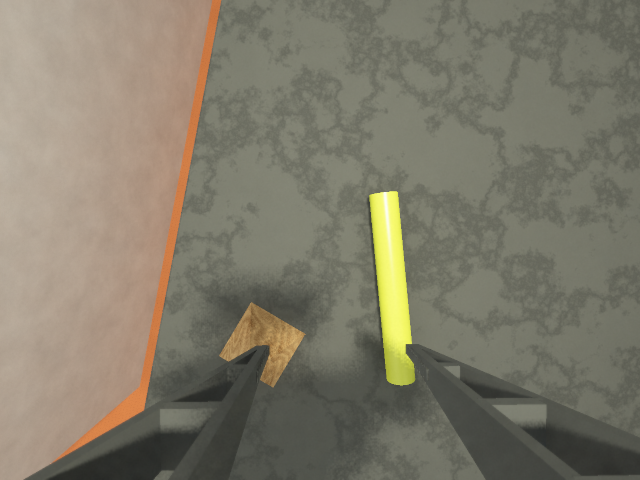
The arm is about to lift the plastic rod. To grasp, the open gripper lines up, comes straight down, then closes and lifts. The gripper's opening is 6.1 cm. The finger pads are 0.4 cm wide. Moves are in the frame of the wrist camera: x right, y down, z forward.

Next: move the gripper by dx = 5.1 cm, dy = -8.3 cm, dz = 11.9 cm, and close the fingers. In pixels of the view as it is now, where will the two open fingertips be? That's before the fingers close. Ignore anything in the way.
(354, 198) and (427, 198)

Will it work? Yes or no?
Yes
